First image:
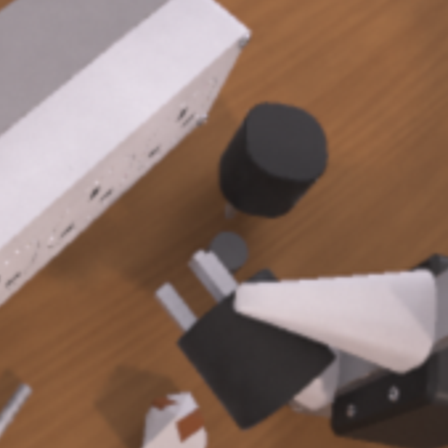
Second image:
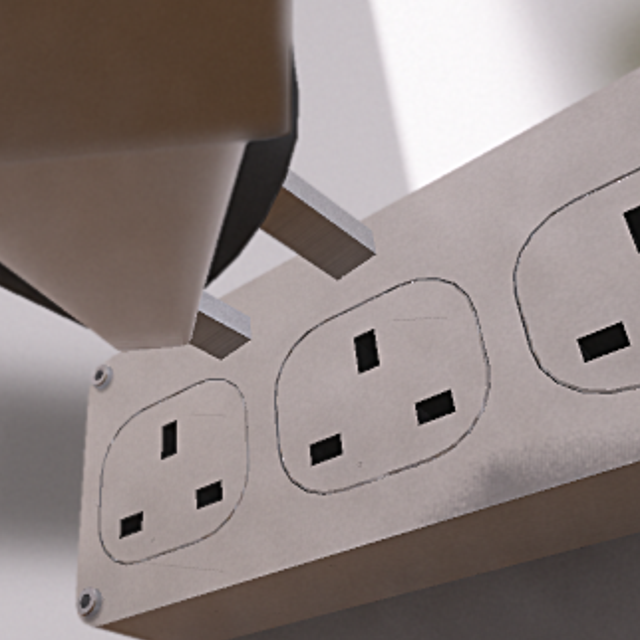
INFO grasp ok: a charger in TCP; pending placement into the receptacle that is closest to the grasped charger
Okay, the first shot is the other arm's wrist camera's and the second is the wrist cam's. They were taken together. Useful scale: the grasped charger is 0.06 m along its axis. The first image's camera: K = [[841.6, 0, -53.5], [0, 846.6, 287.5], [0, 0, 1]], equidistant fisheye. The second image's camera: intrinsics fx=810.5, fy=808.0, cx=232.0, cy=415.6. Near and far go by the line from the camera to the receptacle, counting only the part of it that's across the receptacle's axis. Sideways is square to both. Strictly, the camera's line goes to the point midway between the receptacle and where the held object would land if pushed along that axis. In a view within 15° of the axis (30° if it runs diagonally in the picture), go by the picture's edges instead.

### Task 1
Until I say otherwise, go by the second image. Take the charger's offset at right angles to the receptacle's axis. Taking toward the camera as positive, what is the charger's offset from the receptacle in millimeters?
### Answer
7.0 mm
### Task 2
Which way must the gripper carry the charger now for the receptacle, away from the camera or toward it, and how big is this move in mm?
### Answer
Away from the camera, 7.0 mm.
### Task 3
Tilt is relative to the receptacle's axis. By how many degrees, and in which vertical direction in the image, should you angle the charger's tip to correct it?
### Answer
7° down
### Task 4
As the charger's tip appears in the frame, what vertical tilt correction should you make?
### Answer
Tip tilted down
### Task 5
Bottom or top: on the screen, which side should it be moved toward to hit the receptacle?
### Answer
bottom
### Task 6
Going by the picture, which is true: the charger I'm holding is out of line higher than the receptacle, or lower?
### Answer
higher
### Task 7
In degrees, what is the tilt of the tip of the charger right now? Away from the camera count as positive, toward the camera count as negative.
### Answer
-5°
